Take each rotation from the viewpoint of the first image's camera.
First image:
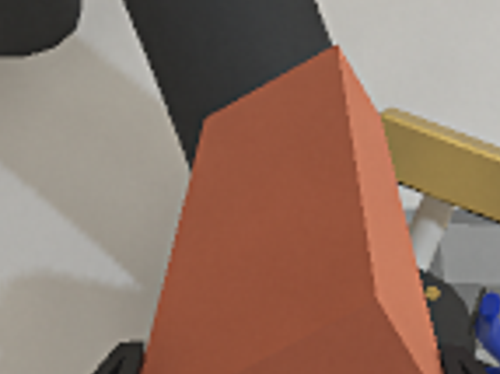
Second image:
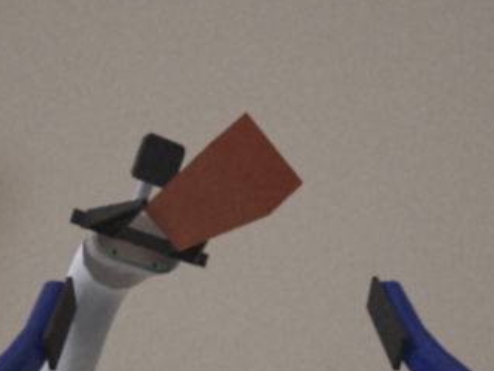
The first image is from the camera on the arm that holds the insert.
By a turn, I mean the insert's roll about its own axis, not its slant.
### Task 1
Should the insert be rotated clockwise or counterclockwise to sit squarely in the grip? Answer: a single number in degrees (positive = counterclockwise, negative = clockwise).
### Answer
-30
